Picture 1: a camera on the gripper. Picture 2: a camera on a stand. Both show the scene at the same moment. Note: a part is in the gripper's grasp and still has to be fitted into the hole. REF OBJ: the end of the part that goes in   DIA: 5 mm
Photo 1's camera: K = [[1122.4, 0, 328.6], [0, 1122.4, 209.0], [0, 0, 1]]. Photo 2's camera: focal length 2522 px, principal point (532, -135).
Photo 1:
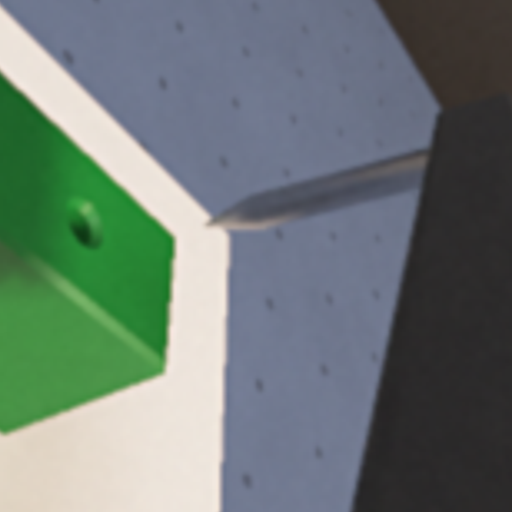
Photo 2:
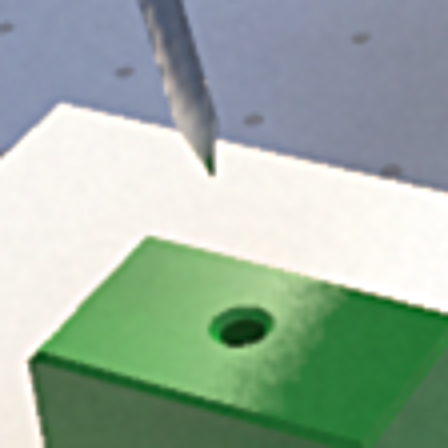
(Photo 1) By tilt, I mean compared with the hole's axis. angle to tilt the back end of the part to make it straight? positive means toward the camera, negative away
+6°

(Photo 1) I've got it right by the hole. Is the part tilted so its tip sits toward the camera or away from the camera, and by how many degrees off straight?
Tip toward the camera, 6°

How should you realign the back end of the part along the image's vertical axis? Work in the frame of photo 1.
Tilt it up

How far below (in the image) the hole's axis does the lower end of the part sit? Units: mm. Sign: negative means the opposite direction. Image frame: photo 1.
7.0

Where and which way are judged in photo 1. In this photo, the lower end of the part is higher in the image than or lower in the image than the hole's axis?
lower
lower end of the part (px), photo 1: (205, 225)
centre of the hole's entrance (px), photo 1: (85, 223)
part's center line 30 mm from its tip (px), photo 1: (415, 170)
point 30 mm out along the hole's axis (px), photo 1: (262, 143)
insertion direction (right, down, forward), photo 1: [-0.87, 0.36, 0.35]
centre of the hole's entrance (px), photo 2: (241, 326)
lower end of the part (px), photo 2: (213, 175)
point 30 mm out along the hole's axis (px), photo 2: (213, 121)
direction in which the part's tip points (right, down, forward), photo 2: [0.21, 0.90, 0.39]
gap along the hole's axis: 17.7 mm
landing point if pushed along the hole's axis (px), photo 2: (229, 292)
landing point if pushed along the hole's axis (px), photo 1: (102, 269)

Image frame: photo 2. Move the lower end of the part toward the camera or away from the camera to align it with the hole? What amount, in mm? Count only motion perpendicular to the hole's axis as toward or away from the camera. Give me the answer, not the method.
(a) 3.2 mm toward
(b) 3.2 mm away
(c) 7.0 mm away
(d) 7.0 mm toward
d

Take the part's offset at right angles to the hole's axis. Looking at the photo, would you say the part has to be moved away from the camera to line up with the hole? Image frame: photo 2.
No

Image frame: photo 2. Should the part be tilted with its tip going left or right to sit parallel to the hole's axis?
left
